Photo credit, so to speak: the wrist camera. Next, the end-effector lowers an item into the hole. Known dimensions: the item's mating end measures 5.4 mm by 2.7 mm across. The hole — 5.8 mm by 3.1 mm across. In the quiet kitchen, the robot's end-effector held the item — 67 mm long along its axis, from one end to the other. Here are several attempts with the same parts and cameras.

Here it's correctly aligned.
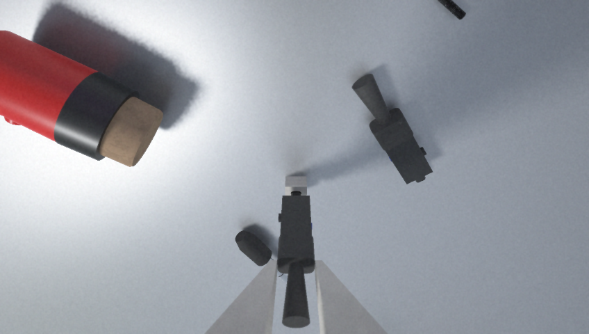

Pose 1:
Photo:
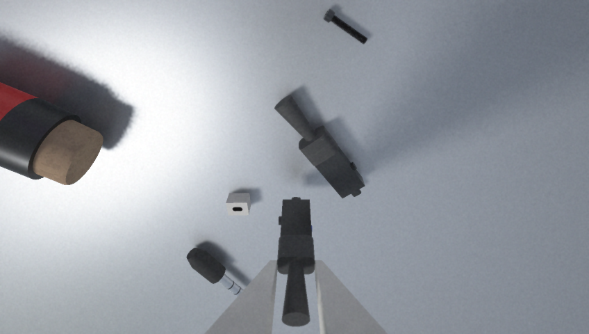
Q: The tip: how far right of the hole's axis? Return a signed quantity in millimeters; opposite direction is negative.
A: +31

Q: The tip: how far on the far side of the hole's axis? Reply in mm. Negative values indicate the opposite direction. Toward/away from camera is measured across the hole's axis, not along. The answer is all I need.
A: -13

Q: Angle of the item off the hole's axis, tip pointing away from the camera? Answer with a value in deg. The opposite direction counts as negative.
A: 0
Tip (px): (296, 198)
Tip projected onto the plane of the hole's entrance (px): (296, 198)
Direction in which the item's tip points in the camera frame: [0.00, -0.53, 0.85]

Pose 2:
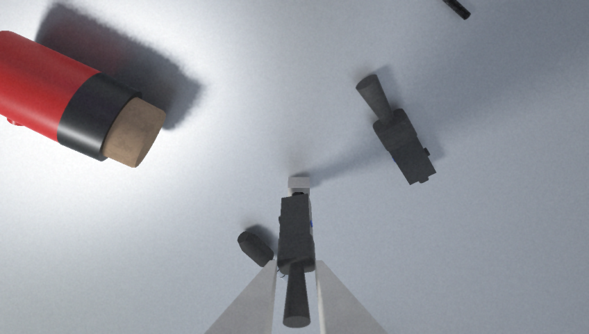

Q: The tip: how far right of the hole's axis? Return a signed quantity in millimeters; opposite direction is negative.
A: -1

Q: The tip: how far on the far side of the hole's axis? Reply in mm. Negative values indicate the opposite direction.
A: 0

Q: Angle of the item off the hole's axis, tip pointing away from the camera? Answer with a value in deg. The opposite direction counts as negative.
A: 0
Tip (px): (296, 194)
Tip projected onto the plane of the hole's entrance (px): (296, 194)
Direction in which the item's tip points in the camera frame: [0.00, -0.60, 0.80]

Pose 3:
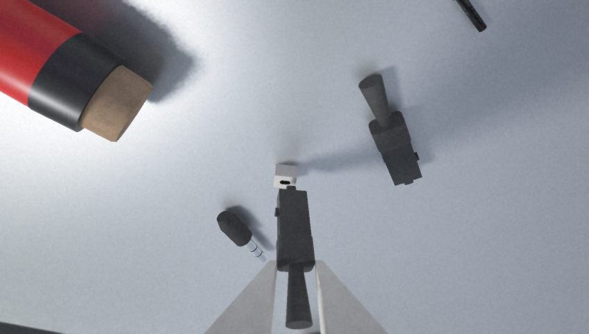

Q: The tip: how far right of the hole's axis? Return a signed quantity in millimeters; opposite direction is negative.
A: +3

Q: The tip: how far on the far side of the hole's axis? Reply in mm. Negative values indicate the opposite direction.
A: 0

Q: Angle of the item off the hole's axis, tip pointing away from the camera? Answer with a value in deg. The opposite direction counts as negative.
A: -1
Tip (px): (291, 187)
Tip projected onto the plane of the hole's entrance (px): (291, 183)
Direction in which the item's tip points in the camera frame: [-0.06, -0.69, 0.72]

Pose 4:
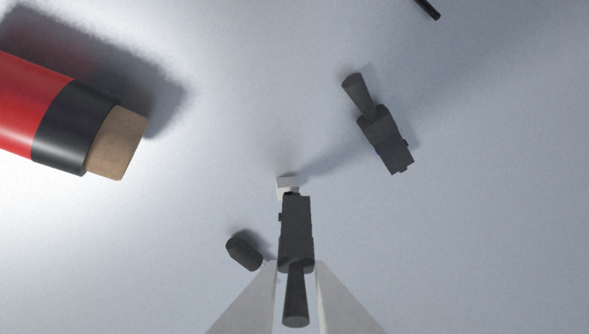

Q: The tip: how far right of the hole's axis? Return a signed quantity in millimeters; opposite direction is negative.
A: +4

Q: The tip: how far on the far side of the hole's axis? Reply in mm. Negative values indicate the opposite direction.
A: 0
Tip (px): (295, 194)
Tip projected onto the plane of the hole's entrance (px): (295, 191)
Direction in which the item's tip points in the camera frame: [0.00, -0.60, 0.80]

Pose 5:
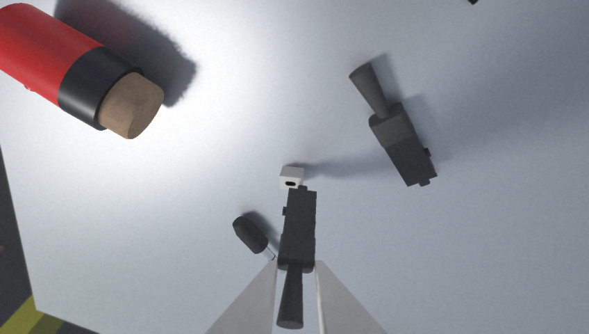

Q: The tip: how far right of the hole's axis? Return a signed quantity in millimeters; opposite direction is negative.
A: +7

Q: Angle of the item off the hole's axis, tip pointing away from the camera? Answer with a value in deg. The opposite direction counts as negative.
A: -6
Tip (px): (302, 186)
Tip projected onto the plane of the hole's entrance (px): (302, 186)
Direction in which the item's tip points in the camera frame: [0.09, -0.69, 0.72]
